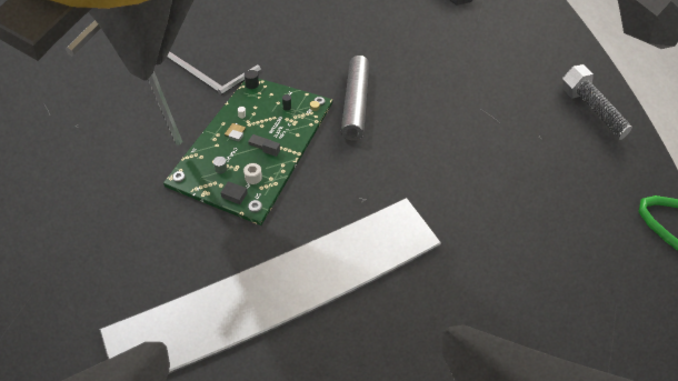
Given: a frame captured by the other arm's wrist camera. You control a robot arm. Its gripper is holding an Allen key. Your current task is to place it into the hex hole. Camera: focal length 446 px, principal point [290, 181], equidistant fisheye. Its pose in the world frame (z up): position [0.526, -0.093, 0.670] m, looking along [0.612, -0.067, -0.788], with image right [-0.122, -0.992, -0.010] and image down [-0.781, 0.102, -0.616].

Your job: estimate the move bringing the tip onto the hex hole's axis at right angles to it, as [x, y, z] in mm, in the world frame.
[-18.2, -32.8, 0.0]

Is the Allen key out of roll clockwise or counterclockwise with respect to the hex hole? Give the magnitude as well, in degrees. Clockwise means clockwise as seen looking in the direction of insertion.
Can't tell exactly from this view: probably between 29° clockwise and 9° counterclockwise. A closer look or another angle would help.

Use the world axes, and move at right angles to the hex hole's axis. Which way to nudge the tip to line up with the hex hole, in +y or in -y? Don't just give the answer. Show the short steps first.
Move right ≈ 29.8 mm, along [0.14, -0.99, 0.00]
Move away from the camera ≈ -22.7 mm, along [0.99, 0.14, 0.00]
y: 29.8 × -0.99 + -22.7 × 0.14 = -32.7 mm
=> -y

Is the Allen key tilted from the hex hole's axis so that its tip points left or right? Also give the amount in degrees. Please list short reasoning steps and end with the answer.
Tip at [178, 142]
30 mm back along its center line: [159, 97]
If it were straight, that would be at [165, 93]
The difference has a component of 5.9 px left
At about 2.4 px/mm, that's 5.9 / 2.4 = 2.5 mm
Its upper end leans asin(2.5 / 30) = 5° that way, so its tip points right
=> Right, 5°

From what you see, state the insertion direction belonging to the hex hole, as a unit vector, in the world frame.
[0.00, 0.00, -1.00]

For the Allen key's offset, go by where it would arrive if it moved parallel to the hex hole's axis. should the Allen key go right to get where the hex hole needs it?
yes

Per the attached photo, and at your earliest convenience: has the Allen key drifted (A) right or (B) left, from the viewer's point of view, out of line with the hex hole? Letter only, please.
B

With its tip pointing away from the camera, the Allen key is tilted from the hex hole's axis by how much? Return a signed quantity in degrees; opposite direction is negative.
3

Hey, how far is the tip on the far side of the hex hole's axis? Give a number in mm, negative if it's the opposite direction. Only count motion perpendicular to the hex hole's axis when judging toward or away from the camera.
22.7

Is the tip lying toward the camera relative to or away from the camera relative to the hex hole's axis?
Away
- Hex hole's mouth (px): [252, 169]
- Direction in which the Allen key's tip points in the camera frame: [0.08, 0.56, 0.83]
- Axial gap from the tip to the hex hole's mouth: 3.0 mm
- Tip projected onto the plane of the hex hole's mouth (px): [180, 146]
